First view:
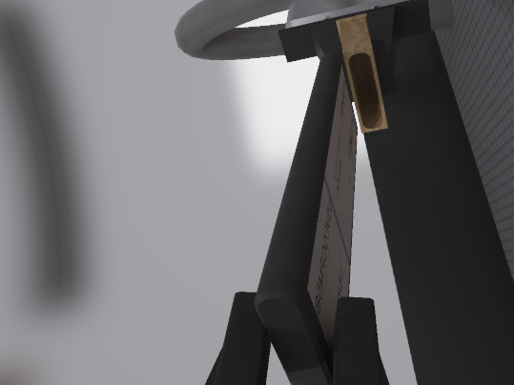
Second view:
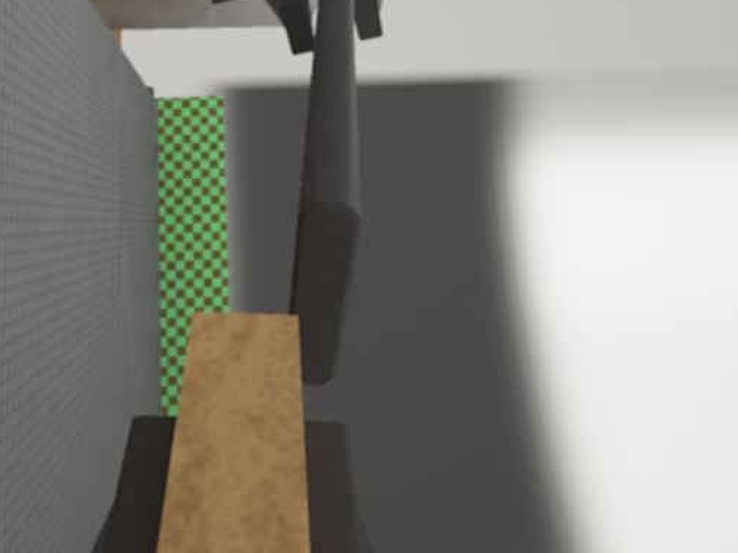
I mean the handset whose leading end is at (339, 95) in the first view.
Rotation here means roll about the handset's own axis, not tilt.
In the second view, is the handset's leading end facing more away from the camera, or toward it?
Toward
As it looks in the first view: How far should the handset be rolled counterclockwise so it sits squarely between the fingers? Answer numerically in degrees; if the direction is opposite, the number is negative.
-17
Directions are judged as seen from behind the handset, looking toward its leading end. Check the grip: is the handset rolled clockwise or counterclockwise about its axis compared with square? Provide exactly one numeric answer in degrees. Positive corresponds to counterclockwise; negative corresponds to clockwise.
17
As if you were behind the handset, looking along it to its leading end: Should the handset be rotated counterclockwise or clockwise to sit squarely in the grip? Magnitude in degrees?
Clockwise, 17 deg
